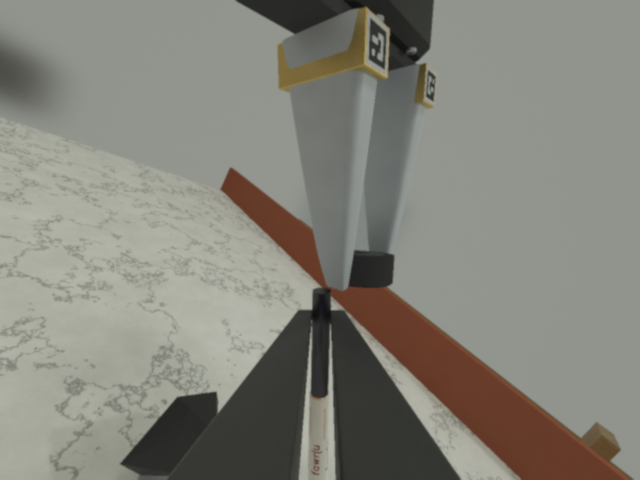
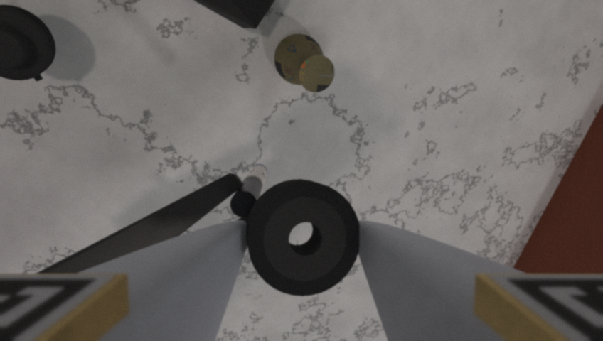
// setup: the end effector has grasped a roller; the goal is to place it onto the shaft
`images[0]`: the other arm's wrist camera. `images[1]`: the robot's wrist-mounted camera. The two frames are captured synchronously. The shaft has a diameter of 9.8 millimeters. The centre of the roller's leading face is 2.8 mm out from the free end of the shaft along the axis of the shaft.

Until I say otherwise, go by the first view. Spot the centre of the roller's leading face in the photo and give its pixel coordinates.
(357,280)
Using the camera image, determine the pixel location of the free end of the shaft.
(321,290)
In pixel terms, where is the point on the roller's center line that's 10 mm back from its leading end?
(358,262)
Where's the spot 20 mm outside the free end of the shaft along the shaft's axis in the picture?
(322,252)
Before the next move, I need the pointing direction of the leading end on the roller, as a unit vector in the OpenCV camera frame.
[-0.05, 1.00, 0.04]
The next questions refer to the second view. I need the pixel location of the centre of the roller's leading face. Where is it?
(297,230)
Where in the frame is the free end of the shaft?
(243,204)
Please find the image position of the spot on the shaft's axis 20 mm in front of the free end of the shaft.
(238,214)
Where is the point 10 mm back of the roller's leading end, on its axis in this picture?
(302,235)
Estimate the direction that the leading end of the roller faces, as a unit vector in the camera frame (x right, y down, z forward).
[-0.18, -0.03, 0.98]
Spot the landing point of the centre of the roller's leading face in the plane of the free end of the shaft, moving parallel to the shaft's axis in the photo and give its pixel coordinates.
(297,228)
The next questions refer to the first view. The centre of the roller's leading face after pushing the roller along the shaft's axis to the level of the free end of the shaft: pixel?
(357,285)
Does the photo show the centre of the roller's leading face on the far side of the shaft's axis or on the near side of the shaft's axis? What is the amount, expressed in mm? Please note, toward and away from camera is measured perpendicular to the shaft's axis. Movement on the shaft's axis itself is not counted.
11.1 mm to the far side
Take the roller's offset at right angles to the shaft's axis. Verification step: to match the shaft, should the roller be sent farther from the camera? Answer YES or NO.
NO
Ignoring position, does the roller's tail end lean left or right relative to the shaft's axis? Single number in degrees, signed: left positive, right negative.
-1
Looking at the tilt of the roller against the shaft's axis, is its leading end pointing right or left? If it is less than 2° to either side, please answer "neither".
neither
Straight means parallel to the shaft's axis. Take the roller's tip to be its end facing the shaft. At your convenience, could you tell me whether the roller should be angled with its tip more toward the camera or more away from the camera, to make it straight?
Away
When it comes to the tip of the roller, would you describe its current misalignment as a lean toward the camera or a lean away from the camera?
Toward
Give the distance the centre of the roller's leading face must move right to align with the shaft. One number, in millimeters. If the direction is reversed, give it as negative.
-18.7
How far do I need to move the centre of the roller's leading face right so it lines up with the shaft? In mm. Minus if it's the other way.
-18.7
